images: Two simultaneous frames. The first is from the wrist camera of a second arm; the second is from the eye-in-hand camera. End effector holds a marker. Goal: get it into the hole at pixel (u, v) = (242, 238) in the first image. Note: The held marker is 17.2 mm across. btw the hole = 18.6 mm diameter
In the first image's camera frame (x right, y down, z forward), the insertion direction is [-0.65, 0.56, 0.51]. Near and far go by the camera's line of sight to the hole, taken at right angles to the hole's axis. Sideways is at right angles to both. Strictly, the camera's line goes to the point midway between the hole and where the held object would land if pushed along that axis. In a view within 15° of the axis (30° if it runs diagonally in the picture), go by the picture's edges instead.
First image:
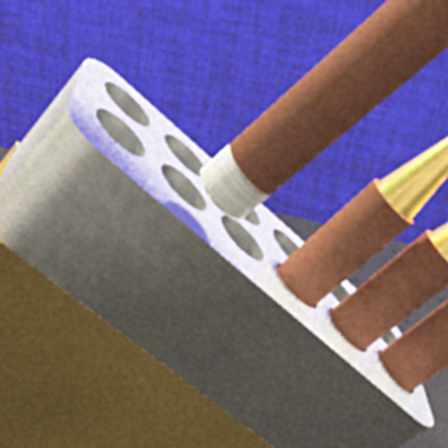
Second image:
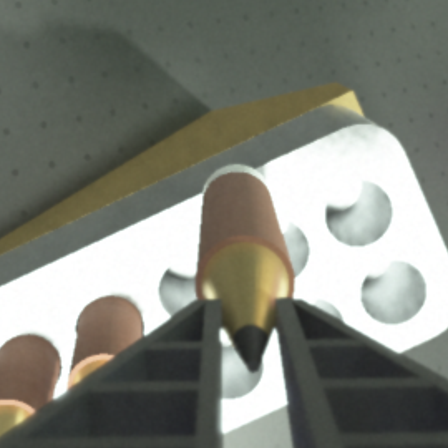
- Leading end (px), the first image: (220, 195)
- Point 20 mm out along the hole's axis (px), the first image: (291, 191)
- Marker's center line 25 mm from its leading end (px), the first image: (292, 133)
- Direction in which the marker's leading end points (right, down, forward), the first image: [-0.68, 0.49, 0.54]
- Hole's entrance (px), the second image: (192, 290)
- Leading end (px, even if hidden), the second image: (236, 197)
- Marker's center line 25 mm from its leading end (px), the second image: (238, 219)
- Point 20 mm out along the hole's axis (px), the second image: (196, 317)
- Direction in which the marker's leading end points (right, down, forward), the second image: [0.02, -0.14, 0.99]
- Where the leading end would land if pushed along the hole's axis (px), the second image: (232, 187)
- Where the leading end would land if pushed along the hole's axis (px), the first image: (190, 225)
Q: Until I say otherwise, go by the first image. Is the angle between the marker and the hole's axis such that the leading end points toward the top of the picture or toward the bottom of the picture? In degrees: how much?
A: 4° up
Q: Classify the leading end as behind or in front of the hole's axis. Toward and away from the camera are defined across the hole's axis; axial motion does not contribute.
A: In front
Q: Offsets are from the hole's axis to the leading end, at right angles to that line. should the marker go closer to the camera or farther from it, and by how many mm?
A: farther from the camera, 26.6 mm
